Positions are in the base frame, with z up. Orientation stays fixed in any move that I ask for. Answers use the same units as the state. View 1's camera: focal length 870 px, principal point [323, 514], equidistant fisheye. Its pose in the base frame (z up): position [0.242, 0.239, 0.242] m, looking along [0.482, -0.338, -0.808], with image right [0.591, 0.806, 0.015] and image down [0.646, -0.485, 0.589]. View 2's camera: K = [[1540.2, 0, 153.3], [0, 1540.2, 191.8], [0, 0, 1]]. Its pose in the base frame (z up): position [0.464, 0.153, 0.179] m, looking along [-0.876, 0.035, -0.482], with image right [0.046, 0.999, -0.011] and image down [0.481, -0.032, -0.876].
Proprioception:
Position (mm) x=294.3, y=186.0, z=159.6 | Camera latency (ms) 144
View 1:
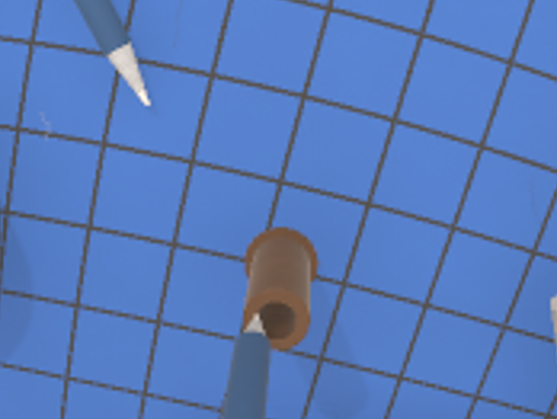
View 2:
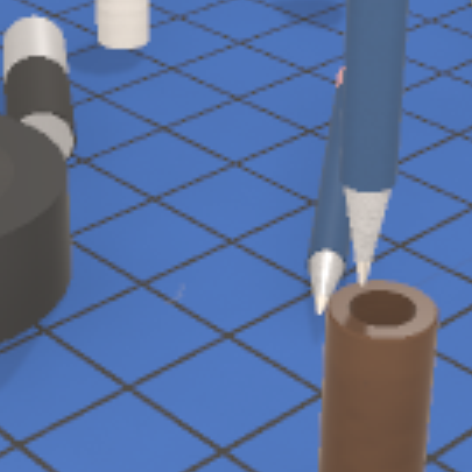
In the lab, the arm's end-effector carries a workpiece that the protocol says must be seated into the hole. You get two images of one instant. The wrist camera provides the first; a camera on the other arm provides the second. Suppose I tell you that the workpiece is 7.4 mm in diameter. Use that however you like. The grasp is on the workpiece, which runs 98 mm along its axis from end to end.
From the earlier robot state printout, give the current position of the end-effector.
x=294.3, y=186.0, z=159.6
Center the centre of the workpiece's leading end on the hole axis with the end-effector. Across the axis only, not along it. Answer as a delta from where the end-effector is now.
x=3.9, y=2.1, z=0.0
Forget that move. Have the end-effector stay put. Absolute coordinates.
x=294.3, y=186.0, z=159.6
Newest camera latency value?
144 ms
